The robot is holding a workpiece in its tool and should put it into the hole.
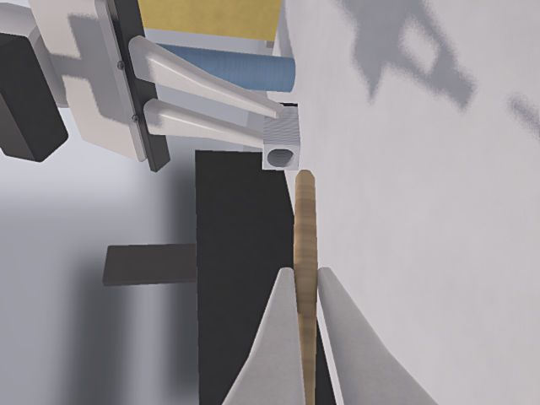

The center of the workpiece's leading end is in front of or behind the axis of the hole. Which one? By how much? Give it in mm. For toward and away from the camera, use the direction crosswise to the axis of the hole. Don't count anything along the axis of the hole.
12 mm in front

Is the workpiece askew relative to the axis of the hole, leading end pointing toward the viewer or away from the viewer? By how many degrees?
1 degree toward

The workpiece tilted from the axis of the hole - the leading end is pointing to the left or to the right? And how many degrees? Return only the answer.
3 degrees right

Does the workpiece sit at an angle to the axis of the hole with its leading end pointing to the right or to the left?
right
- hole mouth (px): [281, 158]
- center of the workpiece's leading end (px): [305, 172]
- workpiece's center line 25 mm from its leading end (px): [305, 217]
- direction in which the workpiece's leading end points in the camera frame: [0.05, -0.72, 0.69]
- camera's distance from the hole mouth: 18.4 cm
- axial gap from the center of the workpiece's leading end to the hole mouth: 26 mm
